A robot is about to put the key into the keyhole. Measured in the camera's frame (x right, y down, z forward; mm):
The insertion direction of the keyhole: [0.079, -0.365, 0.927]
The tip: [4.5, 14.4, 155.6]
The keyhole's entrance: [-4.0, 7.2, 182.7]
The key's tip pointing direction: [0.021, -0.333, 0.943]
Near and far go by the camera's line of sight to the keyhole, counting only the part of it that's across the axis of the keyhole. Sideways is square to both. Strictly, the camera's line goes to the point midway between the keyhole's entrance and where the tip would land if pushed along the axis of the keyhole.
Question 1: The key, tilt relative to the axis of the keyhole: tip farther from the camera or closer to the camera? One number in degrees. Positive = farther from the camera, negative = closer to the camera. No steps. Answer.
3
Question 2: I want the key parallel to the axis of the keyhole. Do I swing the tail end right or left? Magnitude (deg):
3° left
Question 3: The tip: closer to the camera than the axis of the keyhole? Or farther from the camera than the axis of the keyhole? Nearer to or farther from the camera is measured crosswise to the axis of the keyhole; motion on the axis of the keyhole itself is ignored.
closer
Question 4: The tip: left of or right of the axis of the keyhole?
right
